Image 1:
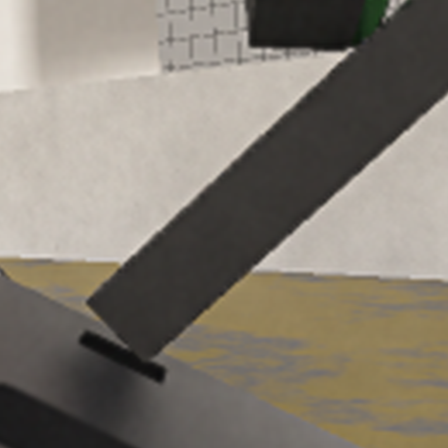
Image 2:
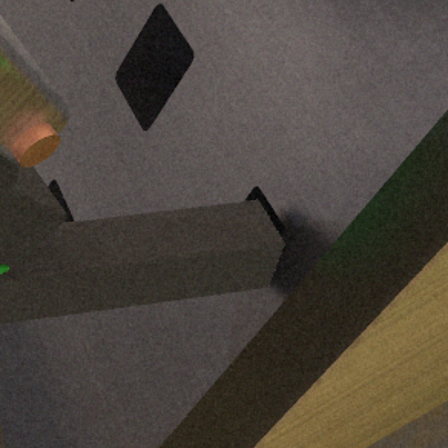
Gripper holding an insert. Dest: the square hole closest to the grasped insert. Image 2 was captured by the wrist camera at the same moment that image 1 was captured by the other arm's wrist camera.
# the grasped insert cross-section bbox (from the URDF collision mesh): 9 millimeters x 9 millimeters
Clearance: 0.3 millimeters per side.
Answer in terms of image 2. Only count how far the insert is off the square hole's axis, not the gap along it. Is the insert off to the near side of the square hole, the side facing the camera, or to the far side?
near

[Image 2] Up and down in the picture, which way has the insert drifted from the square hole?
Down

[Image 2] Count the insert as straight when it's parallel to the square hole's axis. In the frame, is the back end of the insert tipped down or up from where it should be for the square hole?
down

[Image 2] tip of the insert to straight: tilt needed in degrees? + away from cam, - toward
+14.3°

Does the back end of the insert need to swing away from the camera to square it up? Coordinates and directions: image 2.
No
